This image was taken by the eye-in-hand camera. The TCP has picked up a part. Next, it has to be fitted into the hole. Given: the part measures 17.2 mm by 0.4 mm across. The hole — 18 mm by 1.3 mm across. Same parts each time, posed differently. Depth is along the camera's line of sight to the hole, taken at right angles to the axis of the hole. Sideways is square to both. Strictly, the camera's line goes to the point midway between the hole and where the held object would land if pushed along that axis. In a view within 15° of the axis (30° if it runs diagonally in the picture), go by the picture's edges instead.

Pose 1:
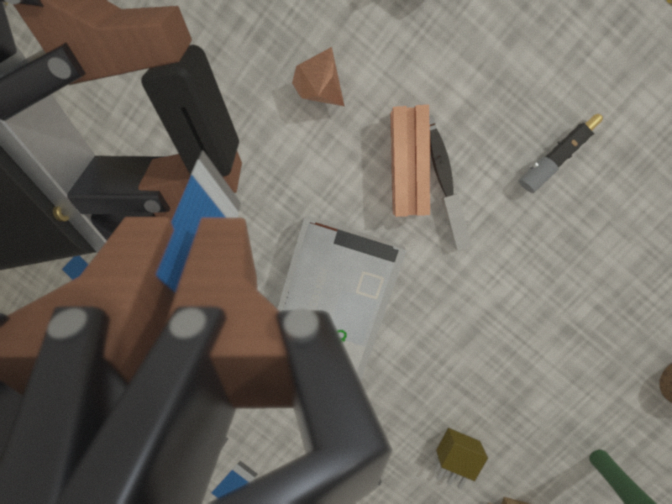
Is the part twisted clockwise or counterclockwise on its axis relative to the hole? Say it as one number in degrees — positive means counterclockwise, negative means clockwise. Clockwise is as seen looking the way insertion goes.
11
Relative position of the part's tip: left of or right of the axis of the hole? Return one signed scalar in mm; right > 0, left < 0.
8.8
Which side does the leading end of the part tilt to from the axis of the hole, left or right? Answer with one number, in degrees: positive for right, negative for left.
0
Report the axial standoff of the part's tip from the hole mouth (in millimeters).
11.6 mm

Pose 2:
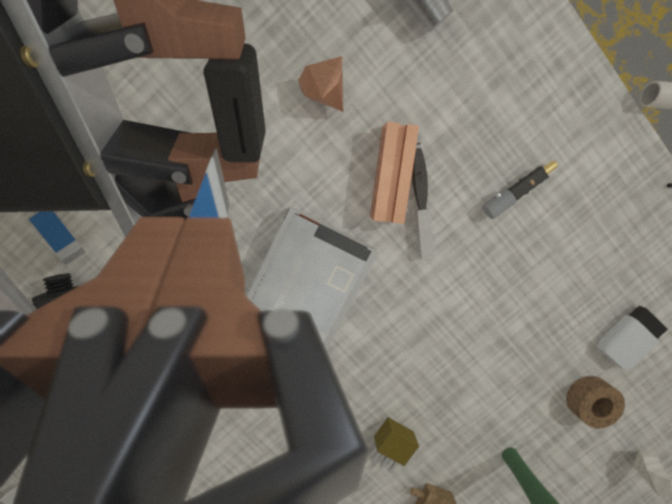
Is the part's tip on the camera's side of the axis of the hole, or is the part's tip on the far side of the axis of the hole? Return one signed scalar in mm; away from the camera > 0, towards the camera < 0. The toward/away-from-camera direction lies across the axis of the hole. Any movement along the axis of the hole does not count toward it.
0.0
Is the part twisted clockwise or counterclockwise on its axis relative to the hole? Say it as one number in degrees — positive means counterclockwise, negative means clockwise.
0
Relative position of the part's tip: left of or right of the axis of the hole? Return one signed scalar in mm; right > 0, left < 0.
0.0
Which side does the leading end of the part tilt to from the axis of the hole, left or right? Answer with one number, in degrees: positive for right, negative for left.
0
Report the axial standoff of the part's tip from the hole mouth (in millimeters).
26.0 mm

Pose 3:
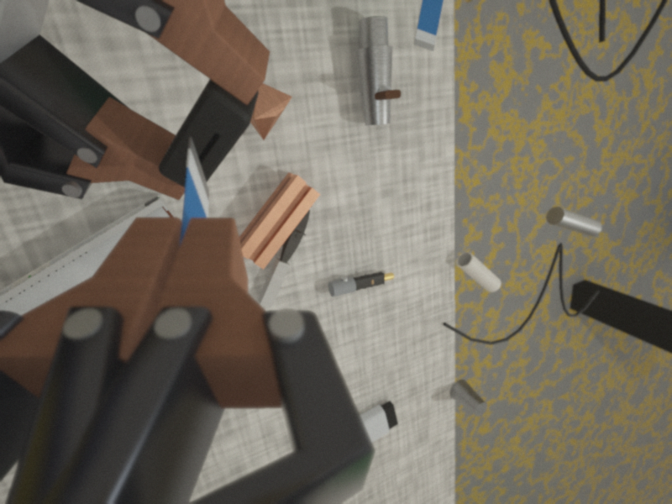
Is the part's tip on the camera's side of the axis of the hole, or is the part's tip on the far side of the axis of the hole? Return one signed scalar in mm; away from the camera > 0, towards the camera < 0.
-3.3
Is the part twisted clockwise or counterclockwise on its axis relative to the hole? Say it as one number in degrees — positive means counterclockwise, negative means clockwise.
40
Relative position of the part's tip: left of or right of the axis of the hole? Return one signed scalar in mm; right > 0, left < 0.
0.5
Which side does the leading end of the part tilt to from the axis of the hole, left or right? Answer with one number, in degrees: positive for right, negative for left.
-12
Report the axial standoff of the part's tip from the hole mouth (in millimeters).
7.5 mm

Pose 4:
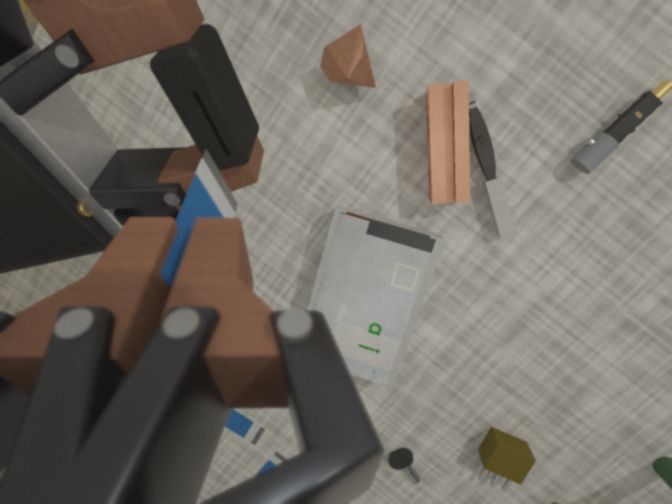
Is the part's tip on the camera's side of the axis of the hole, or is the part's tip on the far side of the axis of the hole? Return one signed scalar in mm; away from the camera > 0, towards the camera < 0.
6.9
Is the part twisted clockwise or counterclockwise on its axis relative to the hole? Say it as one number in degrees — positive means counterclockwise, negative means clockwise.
0
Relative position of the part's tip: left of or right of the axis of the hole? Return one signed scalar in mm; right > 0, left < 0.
7.0
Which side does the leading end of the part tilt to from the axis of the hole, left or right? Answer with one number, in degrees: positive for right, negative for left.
-2
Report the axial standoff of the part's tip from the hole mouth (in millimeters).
8.2 mm

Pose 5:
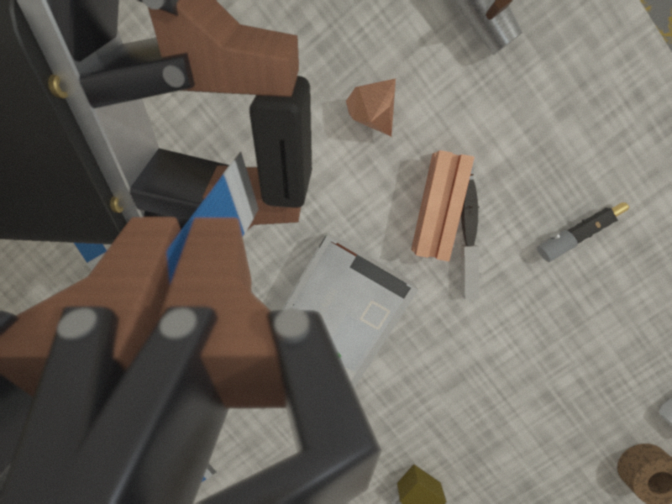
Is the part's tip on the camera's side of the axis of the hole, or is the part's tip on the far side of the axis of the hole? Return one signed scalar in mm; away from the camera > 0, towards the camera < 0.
3.4
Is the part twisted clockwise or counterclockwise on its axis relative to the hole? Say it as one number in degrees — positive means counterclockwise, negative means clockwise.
7
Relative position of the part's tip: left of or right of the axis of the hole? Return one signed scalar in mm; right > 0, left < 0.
-7.2
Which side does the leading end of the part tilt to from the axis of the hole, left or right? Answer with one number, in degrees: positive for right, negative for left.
6
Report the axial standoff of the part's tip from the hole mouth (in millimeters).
5.0 mm
